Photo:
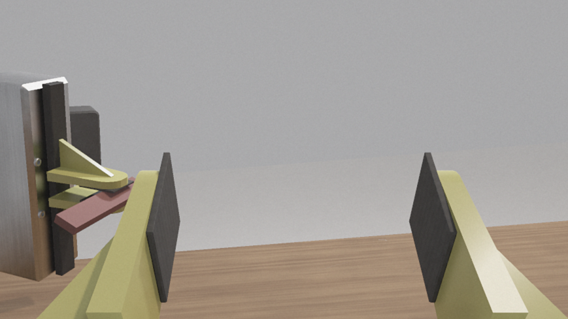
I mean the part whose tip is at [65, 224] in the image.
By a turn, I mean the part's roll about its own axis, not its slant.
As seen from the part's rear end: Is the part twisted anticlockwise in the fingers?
yes

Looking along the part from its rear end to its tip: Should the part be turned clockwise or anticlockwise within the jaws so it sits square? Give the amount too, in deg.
22° clockwise

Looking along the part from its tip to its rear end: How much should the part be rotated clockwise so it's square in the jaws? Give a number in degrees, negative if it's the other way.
-22

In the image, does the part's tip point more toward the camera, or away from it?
toward
